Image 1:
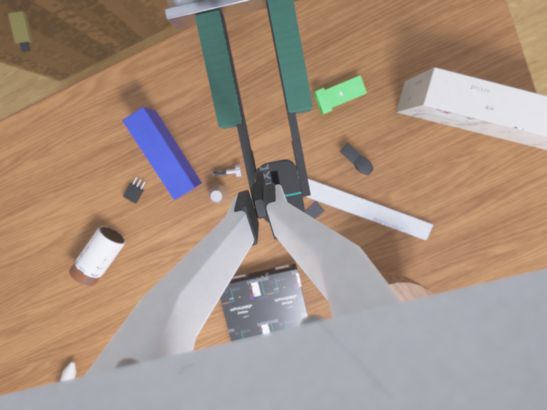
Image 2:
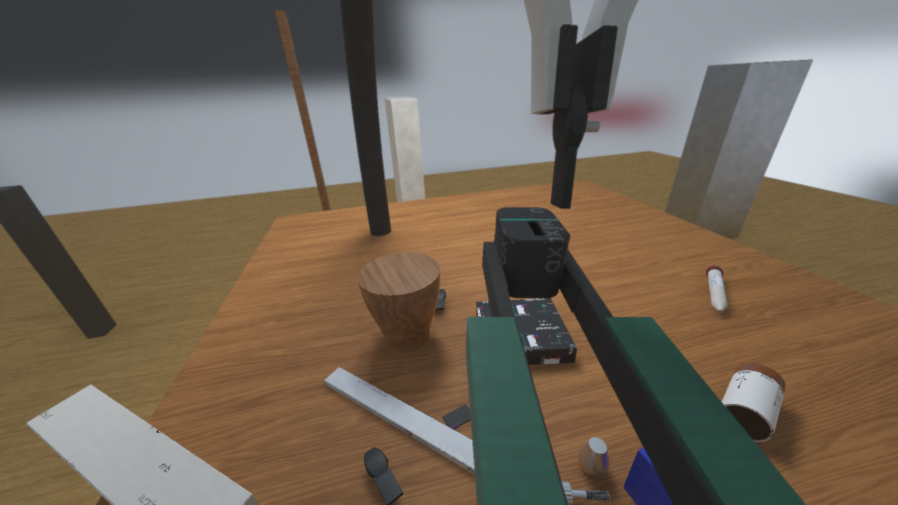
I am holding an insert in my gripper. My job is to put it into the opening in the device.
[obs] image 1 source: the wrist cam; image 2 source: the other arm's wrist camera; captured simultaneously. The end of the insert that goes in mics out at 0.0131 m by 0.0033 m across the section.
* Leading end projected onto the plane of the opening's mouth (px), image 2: [555, 230]
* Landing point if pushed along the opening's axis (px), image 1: [263, 181]
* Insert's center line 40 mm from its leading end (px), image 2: [572, 92]
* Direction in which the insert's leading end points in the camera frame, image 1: [0.00, -0.34, 0.94]
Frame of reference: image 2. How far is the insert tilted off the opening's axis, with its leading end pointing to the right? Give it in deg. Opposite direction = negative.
3.8
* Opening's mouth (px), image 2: [536, 227]
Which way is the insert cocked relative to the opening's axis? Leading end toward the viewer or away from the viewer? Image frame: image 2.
Toward
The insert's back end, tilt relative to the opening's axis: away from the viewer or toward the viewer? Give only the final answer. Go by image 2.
Away
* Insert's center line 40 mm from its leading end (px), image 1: [260, 207]
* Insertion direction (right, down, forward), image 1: [0.04, -0.16, 0.99]
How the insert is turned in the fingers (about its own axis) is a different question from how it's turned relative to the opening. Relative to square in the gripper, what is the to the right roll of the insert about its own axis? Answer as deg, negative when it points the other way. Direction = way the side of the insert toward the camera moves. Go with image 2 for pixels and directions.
-3.6
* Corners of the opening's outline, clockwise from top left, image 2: [528, 221], [537, 221], [545, 235], [536, 235]
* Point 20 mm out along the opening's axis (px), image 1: [274, 185]
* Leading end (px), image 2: [559, 206]
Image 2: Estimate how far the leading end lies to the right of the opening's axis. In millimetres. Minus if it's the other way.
7
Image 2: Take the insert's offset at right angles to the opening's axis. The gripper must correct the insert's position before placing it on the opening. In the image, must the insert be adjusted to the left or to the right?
To the left
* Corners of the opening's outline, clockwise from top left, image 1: [270, 172], [276, 170], [281, 193], [274, 194]
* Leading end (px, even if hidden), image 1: [262, 183]
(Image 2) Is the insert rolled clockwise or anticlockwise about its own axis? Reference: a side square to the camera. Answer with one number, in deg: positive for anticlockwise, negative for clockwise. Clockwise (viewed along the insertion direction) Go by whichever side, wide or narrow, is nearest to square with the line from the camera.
20.4
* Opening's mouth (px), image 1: [275, 182]
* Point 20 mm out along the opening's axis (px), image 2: [544, 179]
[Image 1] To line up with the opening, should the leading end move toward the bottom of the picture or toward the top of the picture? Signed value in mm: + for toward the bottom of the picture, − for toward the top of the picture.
1
